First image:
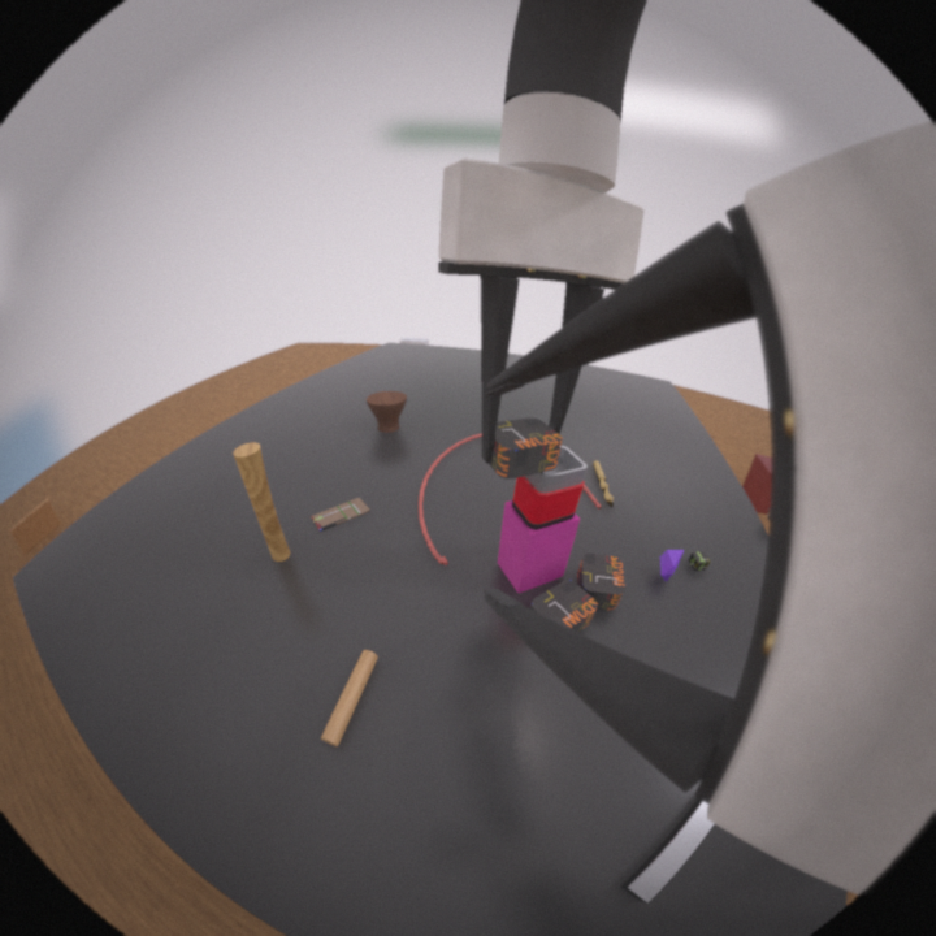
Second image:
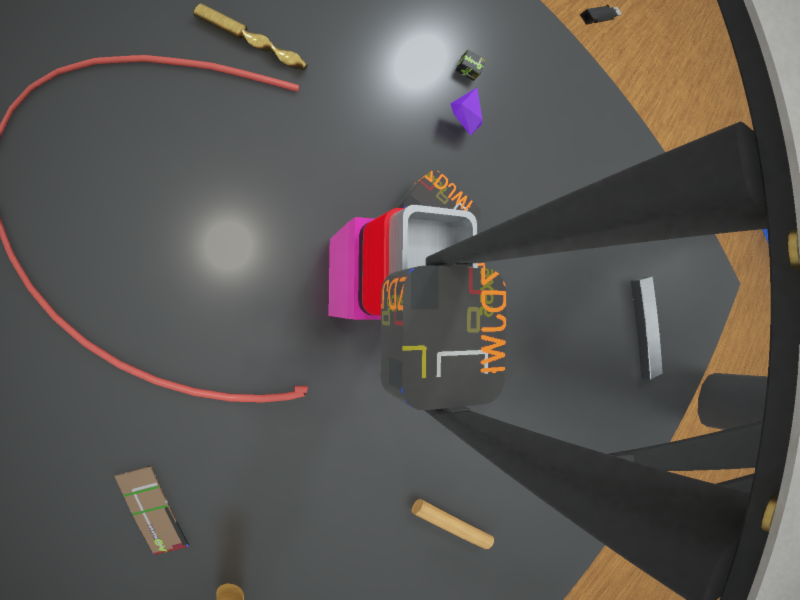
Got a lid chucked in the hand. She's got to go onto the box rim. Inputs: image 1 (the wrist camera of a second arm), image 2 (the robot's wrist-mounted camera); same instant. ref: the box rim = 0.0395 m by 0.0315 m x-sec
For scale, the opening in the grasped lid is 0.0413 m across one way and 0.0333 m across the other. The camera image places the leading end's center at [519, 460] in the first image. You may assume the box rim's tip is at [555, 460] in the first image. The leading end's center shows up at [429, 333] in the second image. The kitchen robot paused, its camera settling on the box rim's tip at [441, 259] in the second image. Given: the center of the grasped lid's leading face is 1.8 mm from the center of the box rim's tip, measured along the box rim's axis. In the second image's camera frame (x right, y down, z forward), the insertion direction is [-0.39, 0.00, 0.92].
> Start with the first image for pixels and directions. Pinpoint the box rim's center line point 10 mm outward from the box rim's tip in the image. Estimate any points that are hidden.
[558, 448]

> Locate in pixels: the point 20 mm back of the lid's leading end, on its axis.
[523, 434]

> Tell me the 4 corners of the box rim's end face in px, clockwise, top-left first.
[521, 453], [564, 445], [589, 467], [544, 478]

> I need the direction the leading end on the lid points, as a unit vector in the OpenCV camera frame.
[-0.05, 0.84, 0.55]

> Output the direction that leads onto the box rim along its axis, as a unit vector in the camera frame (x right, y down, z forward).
[-0.07, 0.82, 0.57]

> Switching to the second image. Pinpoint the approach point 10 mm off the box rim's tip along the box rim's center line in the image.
[454, 257]

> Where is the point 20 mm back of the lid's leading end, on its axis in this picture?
[454, 337]

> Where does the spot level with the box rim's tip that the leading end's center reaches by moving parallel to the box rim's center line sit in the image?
[427, 333]

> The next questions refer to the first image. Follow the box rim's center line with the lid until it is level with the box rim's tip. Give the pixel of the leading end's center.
[518, 462]

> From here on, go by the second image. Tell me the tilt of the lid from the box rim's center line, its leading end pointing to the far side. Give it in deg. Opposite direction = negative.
2

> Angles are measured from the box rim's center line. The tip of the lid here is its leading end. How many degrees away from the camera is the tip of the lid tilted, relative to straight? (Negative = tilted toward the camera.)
2°

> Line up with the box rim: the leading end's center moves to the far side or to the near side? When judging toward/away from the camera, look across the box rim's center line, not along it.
far side

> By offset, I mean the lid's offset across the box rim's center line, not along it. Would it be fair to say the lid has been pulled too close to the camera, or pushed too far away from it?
pulled

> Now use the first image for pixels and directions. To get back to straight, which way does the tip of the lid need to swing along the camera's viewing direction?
Away from the camera

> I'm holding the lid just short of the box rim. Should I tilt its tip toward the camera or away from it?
Away from the camera.
